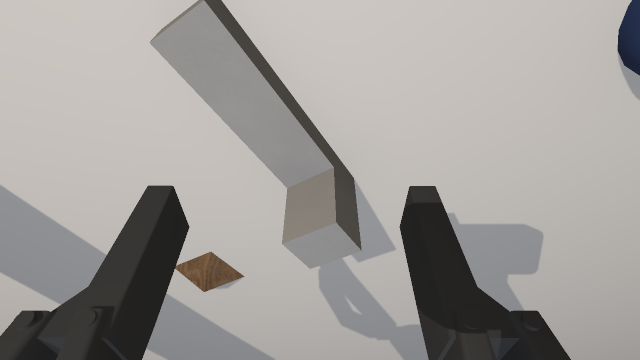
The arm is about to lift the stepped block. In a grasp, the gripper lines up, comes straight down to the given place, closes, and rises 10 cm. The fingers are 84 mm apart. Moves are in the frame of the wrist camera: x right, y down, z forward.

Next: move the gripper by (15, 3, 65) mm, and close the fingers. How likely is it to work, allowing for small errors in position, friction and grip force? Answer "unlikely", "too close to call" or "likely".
likely

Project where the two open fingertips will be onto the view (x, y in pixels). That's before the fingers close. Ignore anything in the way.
(254, 203) and (402, 203)

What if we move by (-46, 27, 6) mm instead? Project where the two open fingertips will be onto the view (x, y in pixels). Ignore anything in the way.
(70, 274) and (283, 274)

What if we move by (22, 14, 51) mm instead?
(261, 227) and (422, 227)
